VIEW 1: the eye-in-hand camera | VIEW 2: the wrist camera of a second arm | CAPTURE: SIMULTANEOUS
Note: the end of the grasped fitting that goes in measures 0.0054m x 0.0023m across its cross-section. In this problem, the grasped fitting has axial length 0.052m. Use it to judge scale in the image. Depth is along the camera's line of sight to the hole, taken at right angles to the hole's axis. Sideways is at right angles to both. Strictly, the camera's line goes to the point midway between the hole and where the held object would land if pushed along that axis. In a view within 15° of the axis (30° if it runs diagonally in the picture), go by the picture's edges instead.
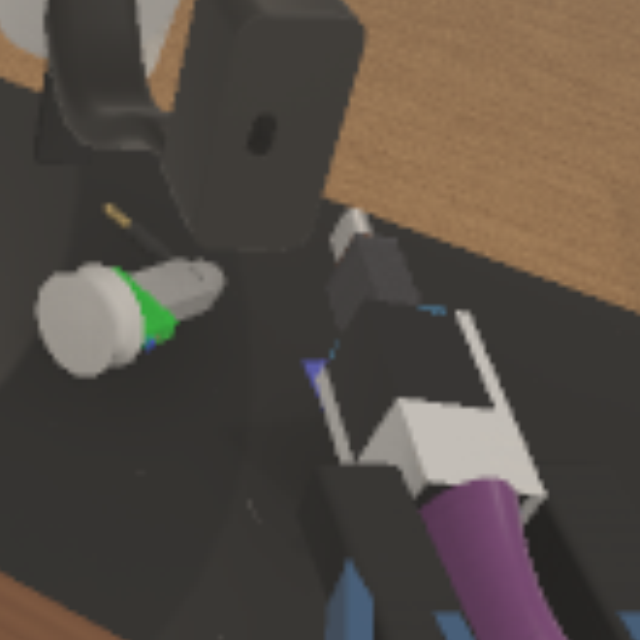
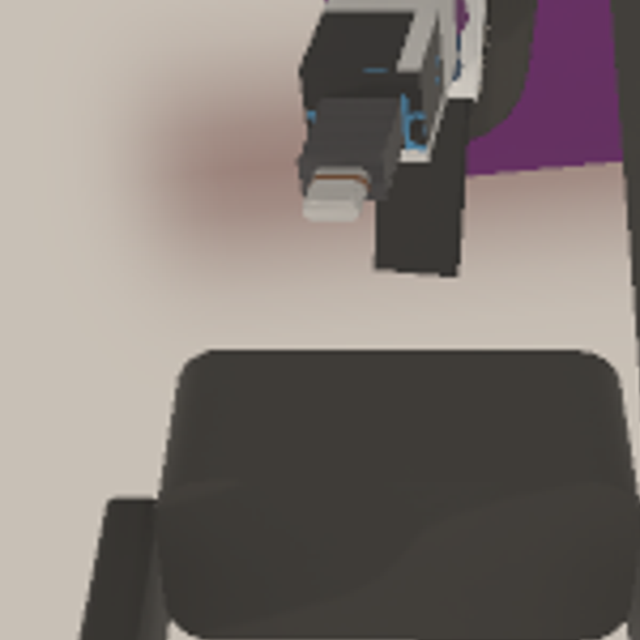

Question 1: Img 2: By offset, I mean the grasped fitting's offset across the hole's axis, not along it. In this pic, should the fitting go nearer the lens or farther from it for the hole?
Farther

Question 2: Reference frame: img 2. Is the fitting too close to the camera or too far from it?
Too close

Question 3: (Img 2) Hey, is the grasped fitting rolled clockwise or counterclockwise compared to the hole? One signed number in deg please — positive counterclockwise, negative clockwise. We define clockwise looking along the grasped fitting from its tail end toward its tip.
-5.2

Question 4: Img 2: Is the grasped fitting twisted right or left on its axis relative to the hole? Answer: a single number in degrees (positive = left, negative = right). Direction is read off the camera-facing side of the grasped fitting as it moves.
5.2

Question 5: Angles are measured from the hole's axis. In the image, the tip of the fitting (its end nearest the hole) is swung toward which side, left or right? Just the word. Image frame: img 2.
left

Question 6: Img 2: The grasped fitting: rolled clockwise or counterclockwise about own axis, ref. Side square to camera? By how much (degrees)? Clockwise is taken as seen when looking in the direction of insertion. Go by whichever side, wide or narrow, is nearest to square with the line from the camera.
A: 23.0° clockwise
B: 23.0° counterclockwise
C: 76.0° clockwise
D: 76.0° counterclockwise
A

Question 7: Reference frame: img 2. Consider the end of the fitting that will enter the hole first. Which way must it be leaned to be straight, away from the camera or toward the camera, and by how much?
Toward the camera, 4.2°

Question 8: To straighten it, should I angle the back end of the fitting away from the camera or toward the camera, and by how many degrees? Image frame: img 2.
Away from the camera, 4.2 degrees
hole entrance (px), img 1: (262, 136)
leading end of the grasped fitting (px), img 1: (347, 226)
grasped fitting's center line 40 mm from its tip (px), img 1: (469, 569)
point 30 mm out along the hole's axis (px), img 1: (351, 284)
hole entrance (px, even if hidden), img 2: (393, 410)
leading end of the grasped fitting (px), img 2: (330, 211)
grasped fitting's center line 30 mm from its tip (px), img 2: (389, 45)
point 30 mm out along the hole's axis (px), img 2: (394, 210)
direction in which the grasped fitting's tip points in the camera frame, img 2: [-0.17, 0.70, -0.69]
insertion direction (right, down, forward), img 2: [0.00, 0.67, -0.75]
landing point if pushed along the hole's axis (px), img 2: (319, 399)
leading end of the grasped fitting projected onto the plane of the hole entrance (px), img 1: (263, 94)

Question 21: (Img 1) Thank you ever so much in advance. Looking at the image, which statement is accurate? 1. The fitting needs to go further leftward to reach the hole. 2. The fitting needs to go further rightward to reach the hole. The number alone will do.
1

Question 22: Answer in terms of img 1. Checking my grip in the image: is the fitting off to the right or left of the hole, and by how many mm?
Right, 2.6 mm

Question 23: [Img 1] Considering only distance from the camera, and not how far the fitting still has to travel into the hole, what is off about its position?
It is too close to the camera

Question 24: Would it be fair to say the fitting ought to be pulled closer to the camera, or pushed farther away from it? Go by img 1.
pushed
